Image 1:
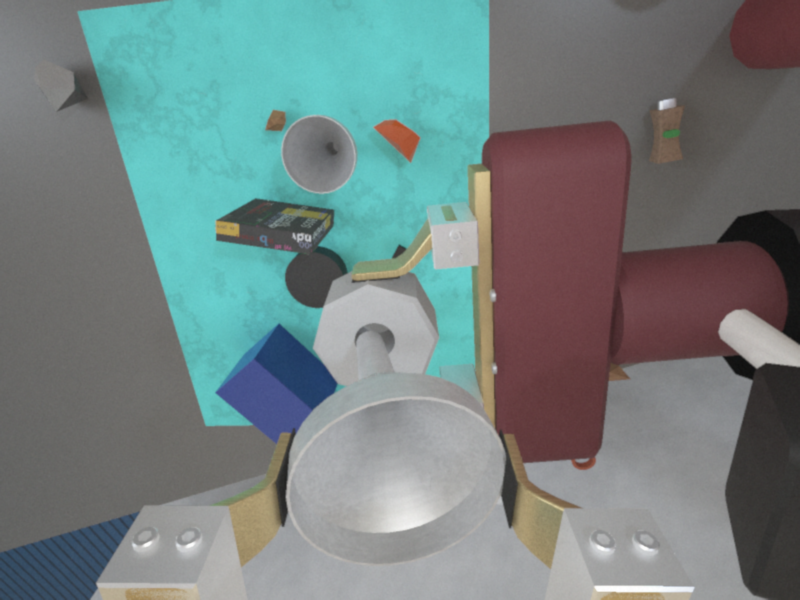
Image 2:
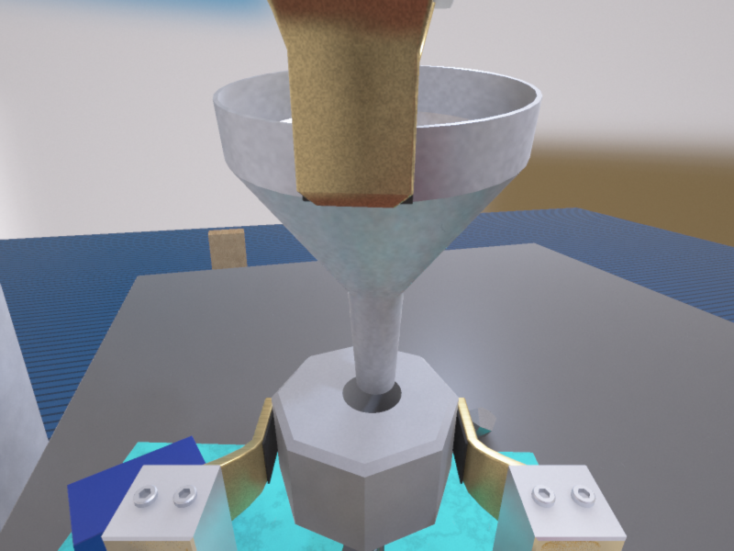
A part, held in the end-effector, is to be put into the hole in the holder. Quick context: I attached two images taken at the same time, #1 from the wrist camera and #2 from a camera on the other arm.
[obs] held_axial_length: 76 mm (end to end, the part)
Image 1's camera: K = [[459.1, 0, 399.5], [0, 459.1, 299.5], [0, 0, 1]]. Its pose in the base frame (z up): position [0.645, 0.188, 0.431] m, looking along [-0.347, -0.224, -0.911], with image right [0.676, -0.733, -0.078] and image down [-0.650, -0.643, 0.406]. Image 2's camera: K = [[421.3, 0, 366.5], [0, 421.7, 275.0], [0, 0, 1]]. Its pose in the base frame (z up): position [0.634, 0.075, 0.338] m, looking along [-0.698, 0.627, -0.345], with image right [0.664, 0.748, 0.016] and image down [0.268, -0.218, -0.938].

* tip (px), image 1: (369, 343)
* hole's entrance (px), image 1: (374, 341)
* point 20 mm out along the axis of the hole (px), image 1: (371, 367)
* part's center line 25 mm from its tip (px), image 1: (377, 377)
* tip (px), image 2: (375, 379)
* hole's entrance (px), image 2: (372, 392)
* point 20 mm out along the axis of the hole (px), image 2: (372, 331)
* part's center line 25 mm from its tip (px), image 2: (375, 309)
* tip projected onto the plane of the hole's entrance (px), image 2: (375, 388)
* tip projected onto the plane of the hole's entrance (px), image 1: (370, 339)
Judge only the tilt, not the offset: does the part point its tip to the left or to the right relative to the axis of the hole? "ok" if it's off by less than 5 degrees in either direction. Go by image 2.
ok
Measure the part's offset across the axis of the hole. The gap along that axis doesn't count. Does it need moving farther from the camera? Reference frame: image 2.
No.
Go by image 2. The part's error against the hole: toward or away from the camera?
Away
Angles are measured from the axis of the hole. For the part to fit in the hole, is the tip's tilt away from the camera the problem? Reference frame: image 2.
Yes
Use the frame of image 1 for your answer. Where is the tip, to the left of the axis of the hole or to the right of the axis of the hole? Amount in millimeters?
1.9 mm left
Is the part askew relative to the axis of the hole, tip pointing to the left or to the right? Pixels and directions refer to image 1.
left
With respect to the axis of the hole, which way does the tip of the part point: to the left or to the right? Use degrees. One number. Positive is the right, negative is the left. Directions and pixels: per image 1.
-9.4
